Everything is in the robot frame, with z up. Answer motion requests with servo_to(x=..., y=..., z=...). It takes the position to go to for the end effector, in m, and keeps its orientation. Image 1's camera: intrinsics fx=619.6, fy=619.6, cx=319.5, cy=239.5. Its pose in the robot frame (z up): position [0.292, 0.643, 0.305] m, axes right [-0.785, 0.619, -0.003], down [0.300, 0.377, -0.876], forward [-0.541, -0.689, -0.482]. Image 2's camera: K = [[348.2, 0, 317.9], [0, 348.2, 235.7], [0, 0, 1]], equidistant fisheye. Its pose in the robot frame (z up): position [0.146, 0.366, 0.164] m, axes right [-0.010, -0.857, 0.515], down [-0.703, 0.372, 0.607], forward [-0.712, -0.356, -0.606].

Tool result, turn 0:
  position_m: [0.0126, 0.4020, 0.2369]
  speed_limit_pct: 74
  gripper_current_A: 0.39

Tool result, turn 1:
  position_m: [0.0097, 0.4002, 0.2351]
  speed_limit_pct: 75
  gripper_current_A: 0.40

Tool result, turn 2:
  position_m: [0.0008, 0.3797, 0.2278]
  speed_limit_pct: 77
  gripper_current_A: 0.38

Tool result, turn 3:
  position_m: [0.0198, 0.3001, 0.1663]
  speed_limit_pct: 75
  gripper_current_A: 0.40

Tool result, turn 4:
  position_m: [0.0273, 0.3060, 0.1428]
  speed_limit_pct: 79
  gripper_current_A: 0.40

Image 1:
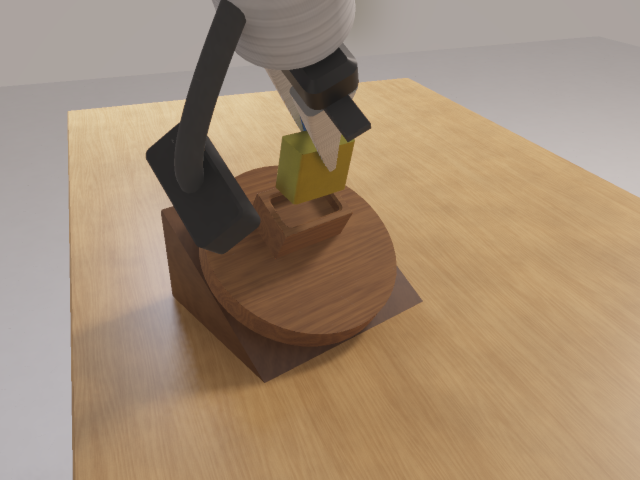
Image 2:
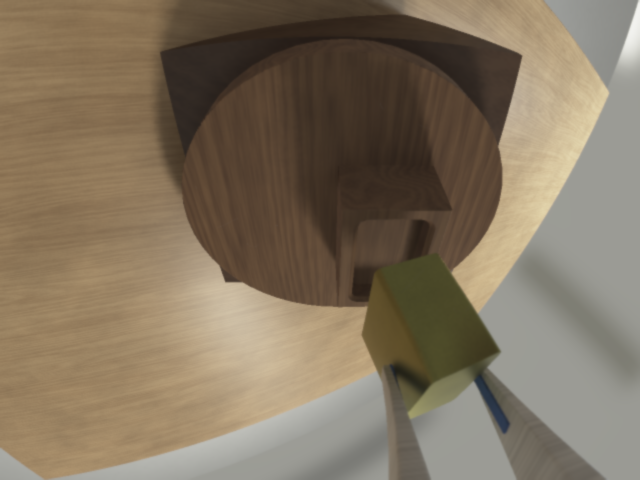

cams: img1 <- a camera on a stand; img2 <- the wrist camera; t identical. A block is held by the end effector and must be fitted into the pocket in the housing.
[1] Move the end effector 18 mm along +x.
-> servo_to(x=0.0453, y=0.3060, z=0.1428)
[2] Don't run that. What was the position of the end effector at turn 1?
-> [0.0097, 0.4002, 0.2351]
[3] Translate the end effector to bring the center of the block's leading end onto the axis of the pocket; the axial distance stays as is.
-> servo_to(x=0.0244, y=0.3066, z=0.1424)
